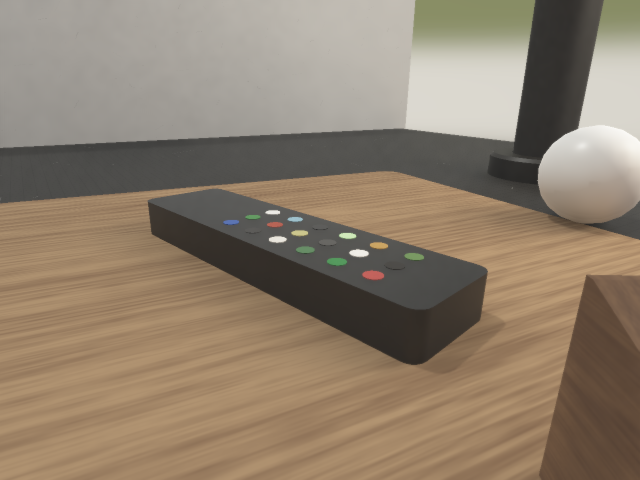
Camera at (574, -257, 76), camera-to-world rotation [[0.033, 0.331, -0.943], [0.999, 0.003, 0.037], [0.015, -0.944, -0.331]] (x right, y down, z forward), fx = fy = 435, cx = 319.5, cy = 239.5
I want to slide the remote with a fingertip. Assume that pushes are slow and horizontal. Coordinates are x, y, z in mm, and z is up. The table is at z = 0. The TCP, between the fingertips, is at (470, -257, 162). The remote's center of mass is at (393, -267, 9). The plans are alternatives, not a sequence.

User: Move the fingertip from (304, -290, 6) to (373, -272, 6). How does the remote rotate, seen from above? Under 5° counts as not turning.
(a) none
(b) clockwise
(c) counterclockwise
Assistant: c

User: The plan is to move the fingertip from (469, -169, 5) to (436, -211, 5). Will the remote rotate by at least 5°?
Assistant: No

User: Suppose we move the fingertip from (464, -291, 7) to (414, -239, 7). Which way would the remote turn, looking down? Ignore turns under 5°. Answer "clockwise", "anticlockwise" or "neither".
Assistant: anticlockwise

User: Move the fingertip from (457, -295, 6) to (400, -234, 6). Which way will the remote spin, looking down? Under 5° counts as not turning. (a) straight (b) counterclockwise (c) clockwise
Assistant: b

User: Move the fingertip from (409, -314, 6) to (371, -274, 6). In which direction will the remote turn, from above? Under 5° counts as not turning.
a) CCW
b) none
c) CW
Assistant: c

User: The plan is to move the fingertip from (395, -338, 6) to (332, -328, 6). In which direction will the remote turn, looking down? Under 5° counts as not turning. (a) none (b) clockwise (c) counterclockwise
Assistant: b

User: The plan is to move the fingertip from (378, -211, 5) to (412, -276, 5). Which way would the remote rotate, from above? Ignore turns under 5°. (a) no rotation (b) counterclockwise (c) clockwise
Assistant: c

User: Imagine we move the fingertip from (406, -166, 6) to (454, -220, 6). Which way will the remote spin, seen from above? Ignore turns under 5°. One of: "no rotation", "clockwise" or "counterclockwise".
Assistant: clockwise

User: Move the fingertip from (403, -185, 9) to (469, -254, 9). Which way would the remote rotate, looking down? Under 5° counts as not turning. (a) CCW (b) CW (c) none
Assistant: b
